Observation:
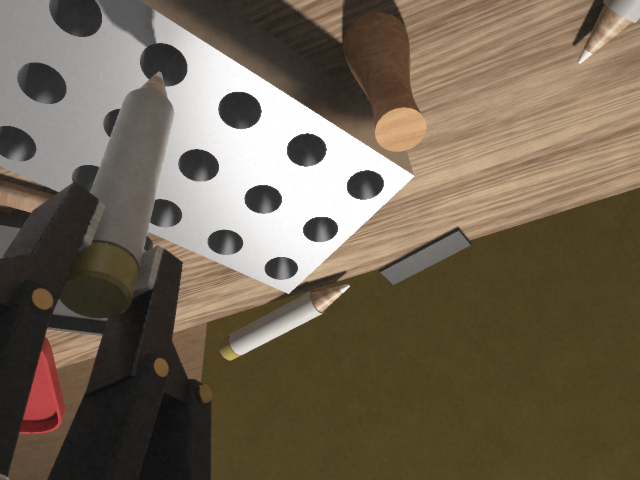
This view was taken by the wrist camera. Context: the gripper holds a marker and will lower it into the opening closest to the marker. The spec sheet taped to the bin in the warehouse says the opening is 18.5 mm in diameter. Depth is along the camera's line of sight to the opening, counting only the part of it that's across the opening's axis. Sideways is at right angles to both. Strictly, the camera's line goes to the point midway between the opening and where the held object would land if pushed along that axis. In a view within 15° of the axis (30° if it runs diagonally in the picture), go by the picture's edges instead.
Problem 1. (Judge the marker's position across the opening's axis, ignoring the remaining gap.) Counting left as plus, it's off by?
0.7 mm
